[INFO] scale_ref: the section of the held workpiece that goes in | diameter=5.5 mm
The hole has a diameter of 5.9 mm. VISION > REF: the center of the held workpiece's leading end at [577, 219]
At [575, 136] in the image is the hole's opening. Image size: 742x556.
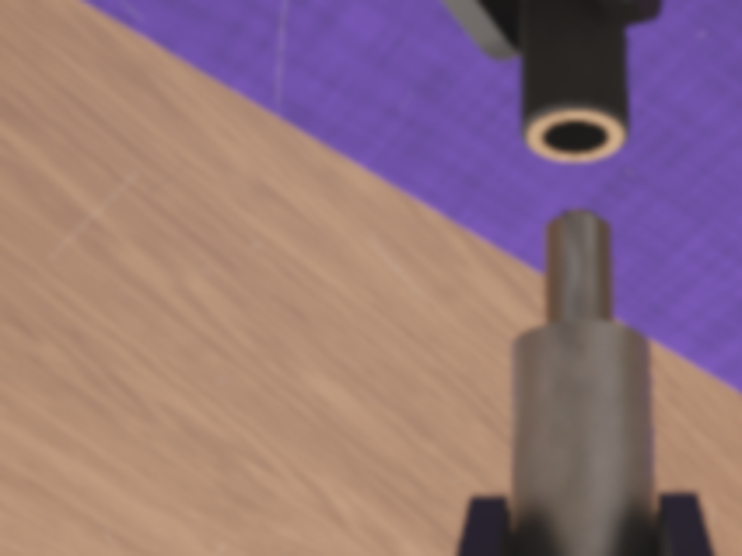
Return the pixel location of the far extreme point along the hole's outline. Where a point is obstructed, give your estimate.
[575, 154]

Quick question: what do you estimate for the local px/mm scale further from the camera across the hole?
6.1

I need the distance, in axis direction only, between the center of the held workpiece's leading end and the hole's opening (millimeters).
10

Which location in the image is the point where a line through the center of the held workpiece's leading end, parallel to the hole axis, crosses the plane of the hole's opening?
[575, 104]

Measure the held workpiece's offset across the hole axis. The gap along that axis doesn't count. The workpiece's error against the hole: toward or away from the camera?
Toward

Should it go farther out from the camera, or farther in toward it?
Farther out from the camera, 5 mm.
